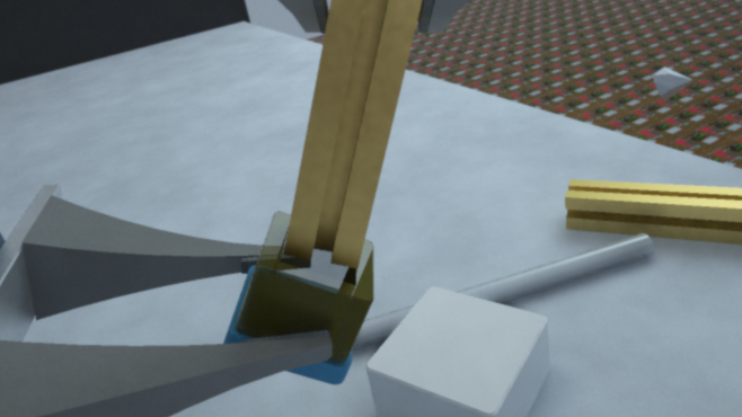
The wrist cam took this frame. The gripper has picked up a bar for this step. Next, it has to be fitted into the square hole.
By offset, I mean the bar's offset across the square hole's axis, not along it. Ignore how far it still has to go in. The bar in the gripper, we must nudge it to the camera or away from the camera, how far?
To the camera, 2.8 mm.
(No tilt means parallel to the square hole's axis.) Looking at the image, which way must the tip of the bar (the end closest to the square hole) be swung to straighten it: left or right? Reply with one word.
left
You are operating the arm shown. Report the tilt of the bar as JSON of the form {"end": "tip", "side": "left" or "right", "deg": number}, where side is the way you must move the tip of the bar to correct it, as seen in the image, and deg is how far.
{"end": "tip", "side": "left", "deg": 8.3}
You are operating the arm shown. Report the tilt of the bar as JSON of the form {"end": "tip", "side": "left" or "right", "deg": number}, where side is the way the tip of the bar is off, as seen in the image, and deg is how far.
{"end": "tip", "side": "right", "deg": 8.3}
